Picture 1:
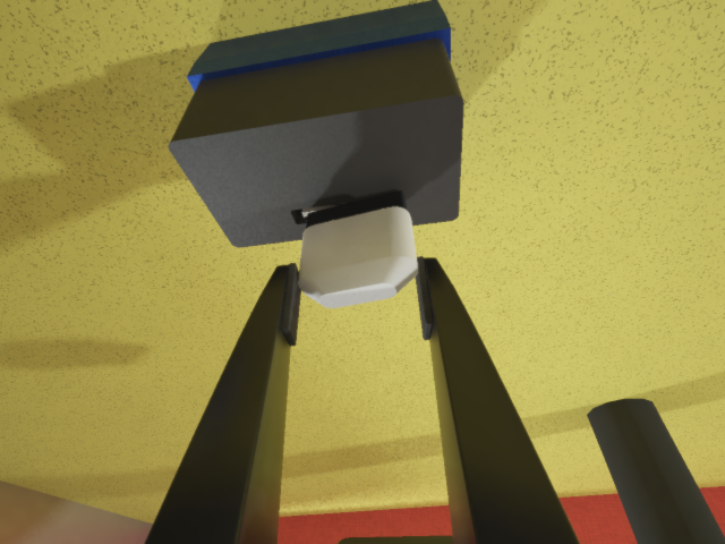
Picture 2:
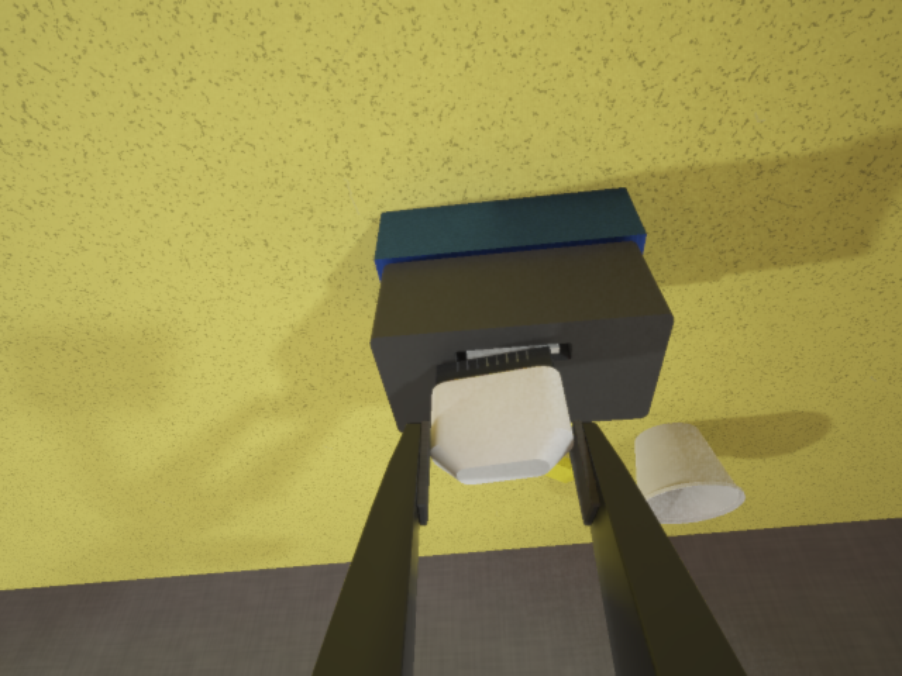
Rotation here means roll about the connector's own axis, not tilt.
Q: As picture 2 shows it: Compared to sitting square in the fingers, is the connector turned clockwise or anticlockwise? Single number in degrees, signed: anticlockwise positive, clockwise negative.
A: 14
